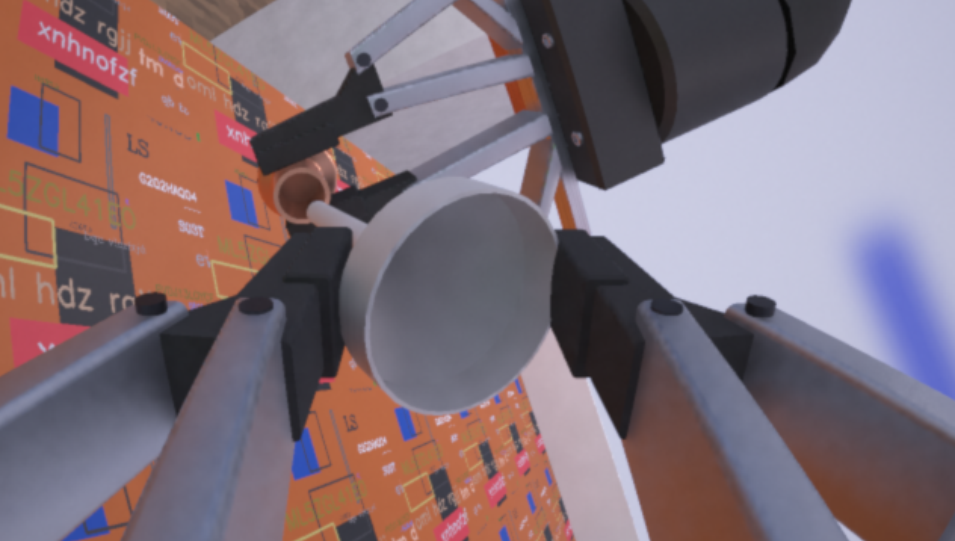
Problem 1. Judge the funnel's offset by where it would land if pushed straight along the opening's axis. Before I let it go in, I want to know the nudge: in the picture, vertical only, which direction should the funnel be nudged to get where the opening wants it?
Up
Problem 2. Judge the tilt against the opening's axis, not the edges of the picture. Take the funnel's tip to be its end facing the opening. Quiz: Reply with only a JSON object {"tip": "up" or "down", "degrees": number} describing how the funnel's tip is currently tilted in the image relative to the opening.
{"tip": "up", "degrees": 3}
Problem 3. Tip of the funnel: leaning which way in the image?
Left
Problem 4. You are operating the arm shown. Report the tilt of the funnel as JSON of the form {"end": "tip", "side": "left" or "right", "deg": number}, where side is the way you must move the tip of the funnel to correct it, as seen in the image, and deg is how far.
{"end": "tip", "side": "right", "deg": 17}
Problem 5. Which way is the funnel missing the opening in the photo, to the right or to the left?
It's missing it to the right.
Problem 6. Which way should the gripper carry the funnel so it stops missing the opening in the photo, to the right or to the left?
It should carry it to the left.
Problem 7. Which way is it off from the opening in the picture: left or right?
Right
